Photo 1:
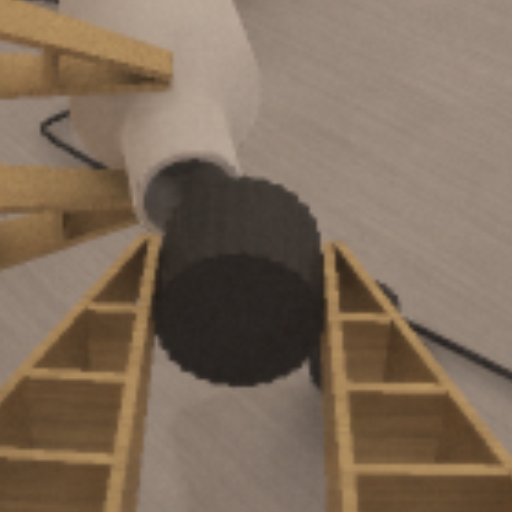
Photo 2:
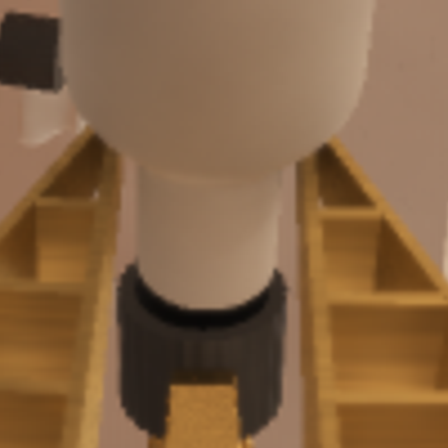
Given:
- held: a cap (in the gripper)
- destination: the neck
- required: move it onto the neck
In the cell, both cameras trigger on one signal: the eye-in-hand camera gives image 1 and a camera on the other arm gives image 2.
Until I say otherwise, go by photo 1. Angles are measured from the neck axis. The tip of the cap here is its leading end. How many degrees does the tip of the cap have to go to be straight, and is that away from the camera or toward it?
3°, toward the camera
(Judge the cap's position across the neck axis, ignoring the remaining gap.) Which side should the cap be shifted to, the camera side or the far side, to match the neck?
The camera side, 2 mm.
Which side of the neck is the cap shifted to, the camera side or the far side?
The far side, 2 mm.
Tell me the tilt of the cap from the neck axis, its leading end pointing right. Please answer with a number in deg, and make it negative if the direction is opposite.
10
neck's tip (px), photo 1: (189, 199)
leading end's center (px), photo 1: (241, 242)
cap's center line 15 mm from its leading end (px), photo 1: (239, 306)
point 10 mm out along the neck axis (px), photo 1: (199, 236)
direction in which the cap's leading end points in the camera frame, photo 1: [-0.01, -0.49, 0.87]
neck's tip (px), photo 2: (205, 259)
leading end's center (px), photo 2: (202, 288)
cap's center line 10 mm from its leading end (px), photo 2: (201, 346)
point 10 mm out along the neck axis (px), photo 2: (204, 312)
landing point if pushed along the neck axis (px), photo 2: (204, 225)
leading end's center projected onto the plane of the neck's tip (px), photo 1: (228, 197)
